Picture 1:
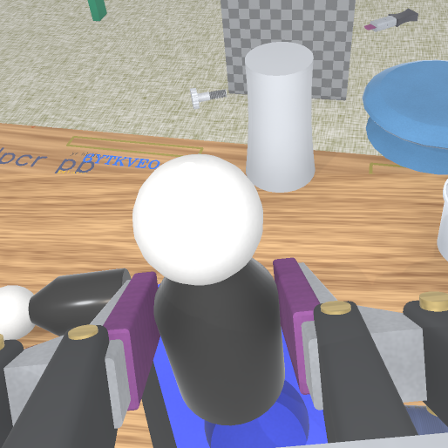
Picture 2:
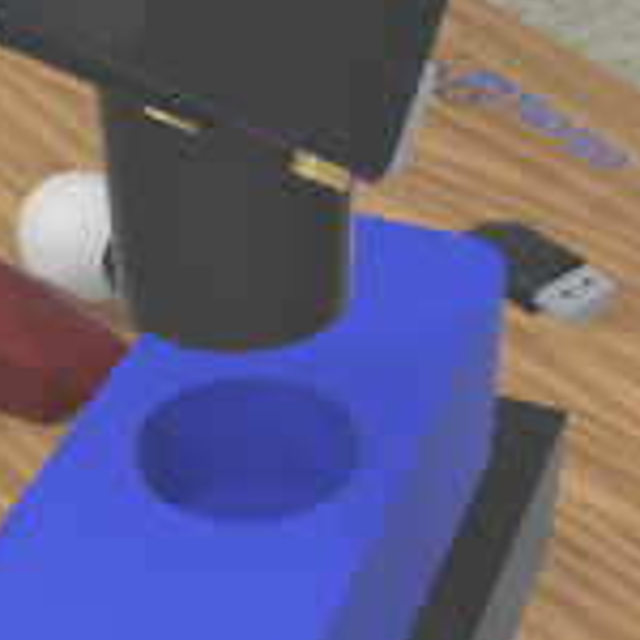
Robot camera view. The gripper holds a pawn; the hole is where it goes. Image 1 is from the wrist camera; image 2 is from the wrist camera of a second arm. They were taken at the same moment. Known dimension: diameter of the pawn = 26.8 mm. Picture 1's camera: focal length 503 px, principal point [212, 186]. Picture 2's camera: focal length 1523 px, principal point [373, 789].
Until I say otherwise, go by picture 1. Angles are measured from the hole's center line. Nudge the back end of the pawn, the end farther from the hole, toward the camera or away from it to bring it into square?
Toward the camera
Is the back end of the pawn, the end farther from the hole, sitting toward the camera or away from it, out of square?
Away from it
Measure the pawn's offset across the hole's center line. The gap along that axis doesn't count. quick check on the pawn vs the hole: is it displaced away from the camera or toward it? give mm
away from the camera, 5.6 mm
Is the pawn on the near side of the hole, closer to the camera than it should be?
No
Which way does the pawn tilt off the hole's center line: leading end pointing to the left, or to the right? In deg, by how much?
2° right
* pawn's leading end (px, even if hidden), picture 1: [231, 372]
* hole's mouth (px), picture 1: [256, 420]
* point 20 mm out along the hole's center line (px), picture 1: [252, 385]
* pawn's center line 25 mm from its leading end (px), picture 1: [218, 311]
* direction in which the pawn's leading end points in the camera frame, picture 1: [0.14, 0.77, 0.62]
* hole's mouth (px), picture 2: [248, 446]
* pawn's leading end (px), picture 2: [236, 293]
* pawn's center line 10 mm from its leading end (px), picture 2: [231, 209]
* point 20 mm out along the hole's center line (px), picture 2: [239, 301]
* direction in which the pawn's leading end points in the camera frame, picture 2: [-0.02, 0.68, 0.73]
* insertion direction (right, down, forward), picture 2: [-0.01, 0.62, 0.78]
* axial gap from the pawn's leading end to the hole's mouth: 0.0161 m
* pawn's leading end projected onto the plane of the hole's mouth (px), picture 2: [243, 408]
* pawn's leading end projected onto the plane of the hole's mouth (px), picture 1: [235, 401]
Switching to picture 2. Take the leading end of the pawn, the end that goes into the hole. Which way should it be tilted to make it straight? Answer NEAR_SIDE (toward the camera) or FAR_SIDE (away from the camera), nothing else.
FAR_SIDE
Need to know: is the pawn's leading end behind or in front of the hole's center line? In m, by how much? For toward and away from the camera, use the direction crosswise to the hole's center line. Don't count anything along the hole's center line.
0.0074 m behind
